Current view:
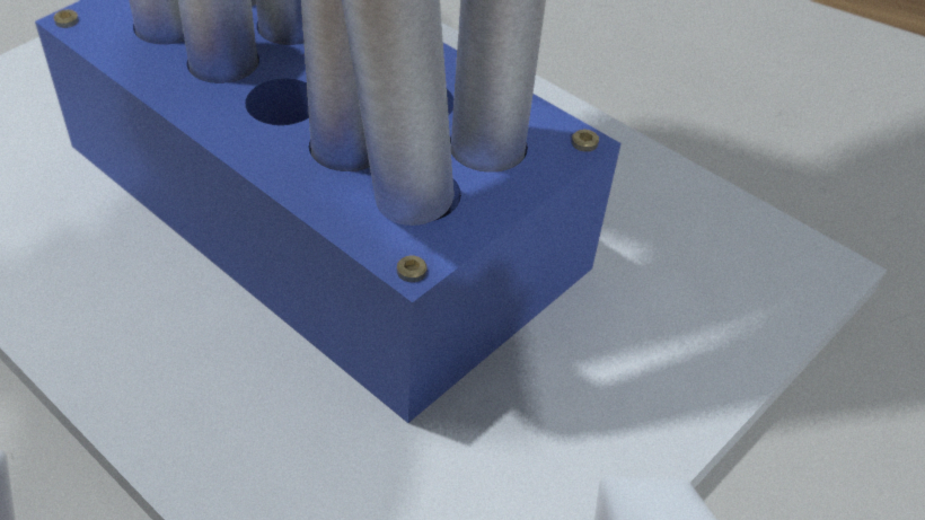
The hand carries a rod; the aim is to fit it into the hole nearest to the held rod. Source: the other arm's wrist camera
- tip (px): (414, 194)
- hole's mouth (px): (419, 193)
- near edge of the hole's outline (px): (418, 222)
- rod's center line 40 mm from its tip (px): (395, 37)
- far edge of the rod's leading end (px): (415, 165)
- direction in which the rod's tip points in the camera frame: [0.10, 0.57, 0.81]
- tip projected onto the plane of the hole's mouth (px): (414, 199)
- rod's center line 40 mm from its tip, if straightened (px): (420, 21)

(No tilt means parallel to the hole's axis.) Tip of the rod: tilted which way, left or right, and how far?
6° to the right

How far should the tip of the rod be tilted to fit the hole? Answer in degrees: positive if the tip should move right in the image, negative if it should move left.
-6°

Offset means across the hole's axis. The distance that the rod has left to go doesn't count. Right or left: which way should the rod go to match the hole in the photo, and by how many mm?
Right, 1.0 mm

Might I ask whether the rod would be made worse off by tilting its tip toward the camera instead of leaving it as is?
No

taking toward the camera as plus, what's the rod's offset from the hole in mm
+1.9 mm

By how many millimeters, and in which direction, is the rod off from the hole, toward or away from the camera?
1.9 mm toward the camera
